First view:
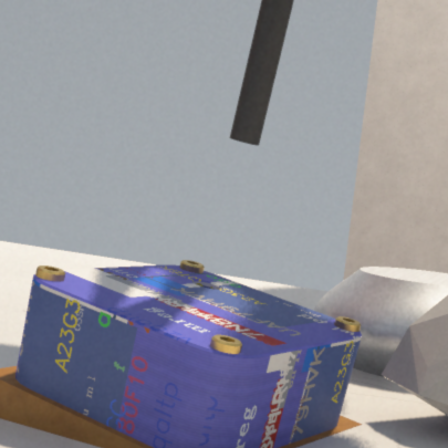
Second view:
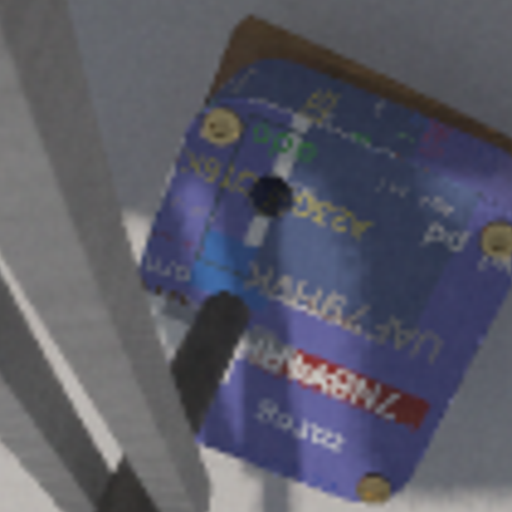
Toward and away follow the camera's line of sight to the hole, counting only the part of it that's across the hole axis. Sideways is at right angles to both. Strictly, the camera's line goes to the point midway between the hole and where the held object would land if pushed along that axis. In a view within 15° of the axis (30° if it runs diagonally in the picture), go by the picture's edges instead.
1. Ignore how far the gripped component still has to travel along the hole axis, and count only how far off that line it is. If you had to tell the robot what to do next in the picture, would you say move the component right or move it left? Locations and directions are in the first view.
I'd say move it left.

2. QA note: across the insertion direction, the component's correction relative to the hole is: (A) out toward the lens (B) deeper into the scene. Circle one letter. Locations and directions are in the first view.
B

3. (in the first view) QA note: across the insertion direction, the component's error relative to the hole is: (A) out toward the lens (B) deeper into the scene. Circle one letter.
A
